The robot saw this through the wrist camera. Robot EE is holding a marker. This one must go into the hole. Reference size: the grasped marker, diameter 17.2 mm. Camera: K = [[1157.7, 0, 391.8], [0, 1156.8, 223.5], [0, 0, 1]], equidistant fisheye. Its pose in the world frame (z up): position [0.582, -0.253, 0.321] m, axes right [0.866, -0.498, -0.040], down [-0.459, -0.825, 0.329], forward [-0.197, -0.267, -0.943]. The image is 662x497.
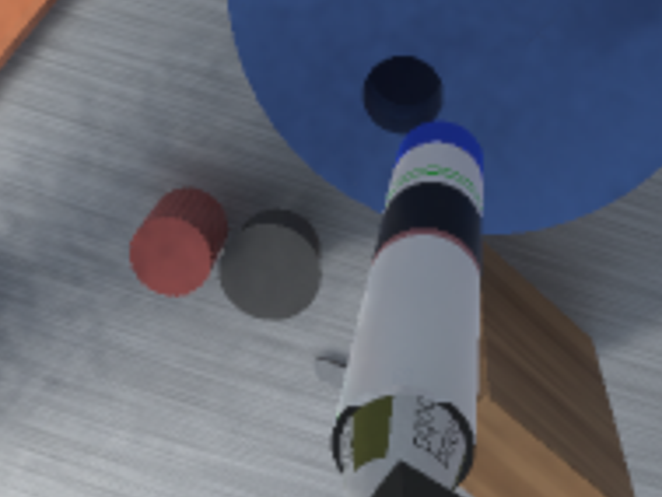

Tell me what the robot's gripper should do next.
Tilt the marker's back end 2.4° right and 3.3° up in the image, pivoting on its leading end. Shift the marker 8.3 mm left and 7.1 mm up in the image. Then slide it straight in.

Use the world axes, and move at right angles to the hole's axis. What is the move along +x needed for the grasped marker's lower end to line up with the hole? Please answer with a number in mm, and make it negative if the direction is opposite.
-3.6

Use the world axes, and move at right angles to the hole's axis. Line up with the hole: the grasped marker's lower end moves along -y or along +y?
+y

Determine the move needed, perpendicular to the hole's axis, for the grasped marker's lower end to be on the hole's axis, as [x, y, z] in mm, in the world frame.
[-3.6, 10.3, 0.0]

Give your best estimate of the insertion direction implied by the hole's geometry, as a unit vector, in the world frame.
[0.00, 0.00, -1.00]

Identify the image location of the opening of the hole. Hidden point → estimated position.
(403, 95)

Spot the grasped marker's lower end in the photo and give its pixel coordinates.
(440, 160)

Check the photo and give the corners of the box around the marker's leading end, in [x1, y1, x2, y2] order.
[402, 124, 478, 196]

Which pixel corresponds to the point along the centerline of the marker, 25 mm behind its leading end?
(434, 207)

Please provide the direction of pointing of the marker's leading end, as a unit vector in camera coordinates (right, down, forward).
[0.08, -0.38, 0.92]

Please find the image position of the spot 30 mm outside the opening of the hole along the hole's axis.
(398, 129)

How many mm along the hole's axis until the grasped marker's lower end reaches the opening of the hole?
Unclear from nearly end-on: roughly 16 to 42 mm. A side view would help.

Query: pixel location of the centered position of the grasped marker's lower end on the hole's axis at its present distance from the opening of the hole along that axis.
(398, 125)

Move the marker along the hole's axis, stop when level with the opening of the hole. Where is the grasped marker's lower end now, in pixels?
(440, 127)

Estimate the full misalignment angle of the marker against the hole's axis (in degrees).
4.1
